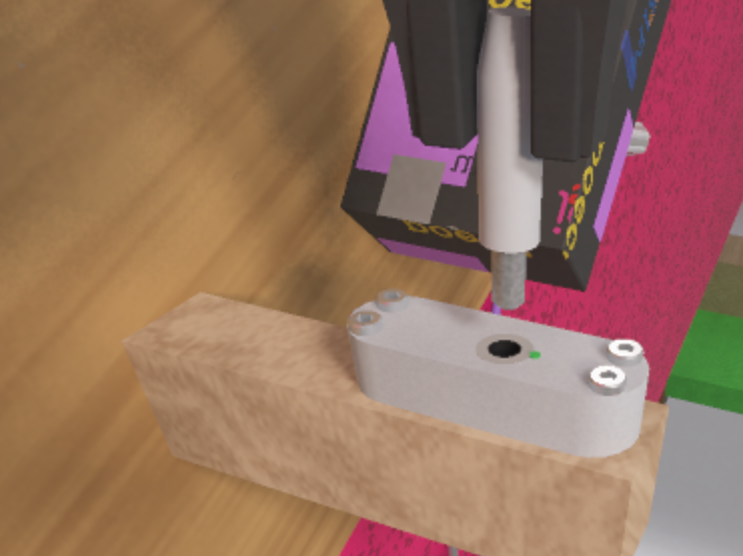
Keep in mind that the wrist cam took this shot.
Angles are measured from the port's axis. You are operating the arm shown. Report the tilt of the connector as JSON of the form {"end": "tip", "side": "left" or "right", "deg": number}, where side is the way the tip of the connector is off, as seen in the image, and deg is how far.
{"end": "tip", "side": "left", "deg": 2}

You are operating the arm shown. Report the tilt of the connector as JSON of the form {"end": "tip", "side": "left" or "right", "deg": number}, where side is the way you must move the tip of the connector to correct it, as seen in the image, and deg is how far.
{"end": "tip", "side": "right", "deg": 2}

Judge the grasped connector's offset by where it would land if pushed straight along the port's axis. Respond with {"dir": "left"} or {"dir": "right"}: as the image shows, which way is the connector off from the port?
{"dir": "right"}

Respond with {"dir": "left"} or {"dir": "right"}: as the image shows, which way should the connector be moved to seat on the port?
{"dir": "left"}
